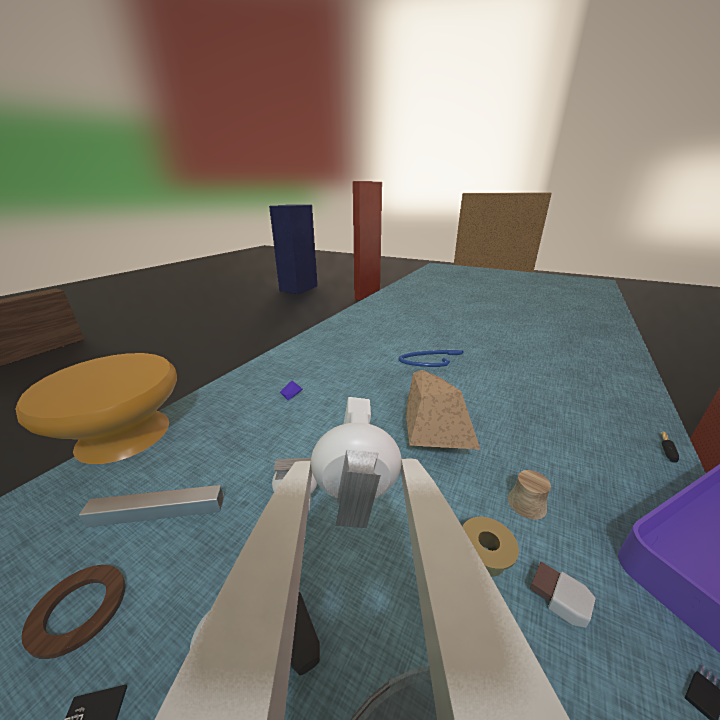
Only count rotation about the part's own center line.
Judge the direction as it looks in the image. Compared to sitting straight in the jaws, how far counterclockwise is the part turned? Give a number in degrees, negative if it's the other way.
-9
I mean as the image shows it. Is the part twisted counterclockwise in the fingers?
No
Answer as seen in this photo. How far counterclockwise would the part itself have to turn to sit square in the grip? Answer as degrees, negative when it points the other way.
9
